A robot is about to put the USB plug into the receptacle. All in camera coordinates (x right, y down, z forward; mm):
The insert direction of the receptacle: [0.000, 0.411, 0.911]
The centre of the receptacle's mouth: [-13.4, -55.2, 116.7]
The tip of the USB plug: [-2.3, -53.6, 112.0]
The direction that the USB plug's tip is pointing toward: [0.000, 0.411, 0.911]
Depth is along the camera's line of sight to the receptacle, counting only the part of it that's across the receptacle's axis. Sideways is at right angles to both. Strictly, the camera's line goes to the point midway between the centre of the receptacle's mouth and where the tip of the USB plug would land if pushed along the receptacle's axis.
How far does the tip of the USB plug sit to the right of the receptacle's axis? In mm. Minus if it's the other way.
10.8
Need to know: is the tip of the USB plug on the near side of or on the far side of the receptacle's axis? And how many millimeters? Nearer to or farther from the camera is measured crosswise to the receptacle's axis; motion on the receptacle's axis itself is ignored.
near side, 4.3 mm
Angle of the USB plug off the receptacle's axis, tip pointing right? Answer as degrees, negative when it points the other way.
0
